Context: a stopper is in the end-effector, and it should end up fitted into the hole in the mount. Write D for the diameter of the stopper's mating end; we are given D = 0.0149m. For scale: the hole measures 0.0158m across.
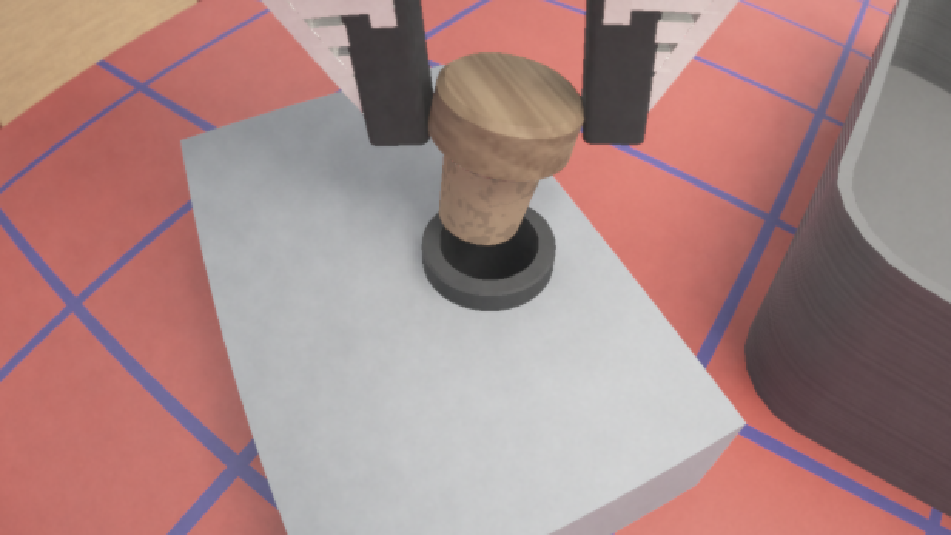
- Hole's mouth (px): (489, 240)
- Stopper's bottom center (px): (479, 215)
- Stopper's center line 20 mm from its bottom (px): (507, 110)
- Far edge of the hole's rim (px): (490, 205)
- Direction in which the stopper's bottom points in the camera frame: [-0.26, 0.67, 0.69]
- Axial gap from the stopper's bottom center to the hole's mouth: 3 mm
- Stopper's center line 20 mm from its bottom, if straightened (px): (483, 113)
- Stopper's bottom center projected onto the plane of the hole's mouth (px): (478, 226)

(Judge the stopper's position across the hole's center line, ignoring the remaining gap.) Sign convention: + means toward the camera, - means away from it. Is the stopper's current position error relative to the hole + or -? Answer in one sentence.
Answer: The error is -.

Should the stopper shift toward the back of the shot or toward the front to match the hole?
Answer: Toward the front

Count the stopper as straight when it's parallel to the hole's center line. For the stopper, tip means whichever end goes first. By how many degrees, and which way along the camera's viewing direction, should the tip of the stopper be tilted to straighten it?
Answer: 4° away from the camera

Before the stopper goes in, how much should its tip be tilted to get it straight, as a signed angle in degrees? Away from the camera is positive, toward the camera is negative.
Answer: +4°

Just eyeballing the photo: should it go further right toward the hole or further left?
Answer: It should go further right.

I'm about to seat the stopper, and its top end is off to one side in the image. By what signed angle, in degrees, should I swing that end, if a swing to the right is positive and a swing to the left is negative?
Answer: -9°

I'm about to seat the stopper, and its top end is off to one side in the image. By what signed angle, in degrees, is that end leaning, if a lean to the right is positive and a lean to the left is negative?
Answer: 9°
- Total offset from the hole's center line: 3 mm
